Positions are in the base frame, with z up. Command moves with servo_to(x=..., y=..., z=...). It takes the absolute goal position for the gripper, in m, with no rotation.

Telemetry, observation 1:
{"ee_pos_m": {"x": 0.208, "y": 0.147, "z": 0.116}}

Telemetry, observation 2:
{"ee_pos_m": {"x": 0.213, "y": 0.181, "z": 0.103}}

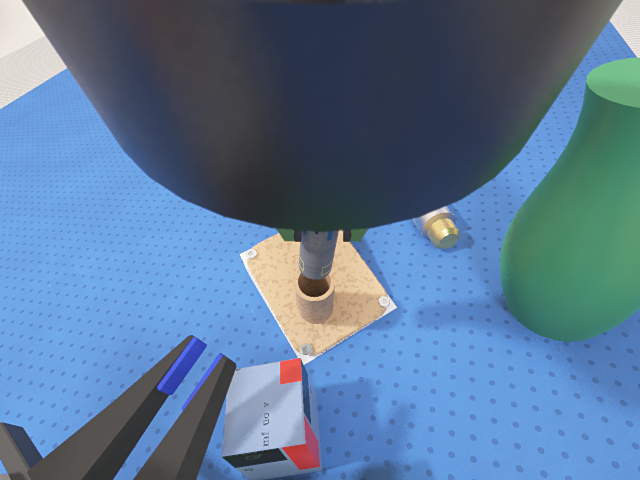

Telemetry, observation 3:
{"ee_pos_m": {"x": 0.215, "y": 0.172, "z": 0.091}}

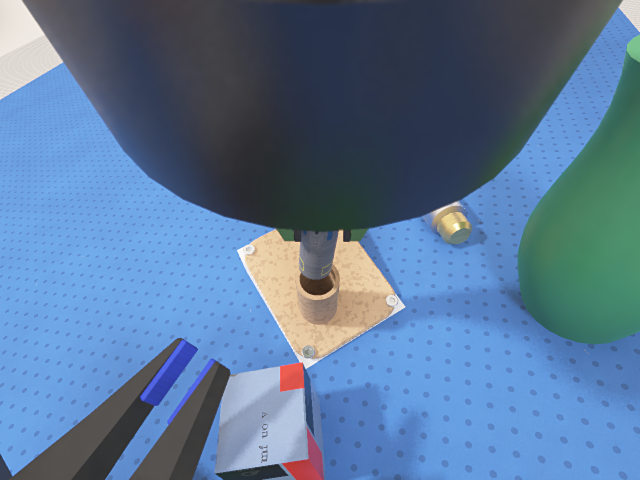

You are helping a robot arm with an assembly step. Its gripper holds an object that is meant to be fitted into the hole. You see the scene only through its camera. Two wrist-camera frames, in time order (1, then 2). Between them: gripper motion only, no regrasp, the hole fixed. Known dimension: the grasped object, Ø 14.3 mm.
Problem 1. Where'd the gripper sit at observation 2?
{"x": 0.213, "y": 0.181, "z": 0.103}

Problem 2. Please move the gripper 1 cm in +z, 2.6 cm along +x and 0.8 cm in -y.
servo_to(x=0.241, y=0.164, z=0.101)
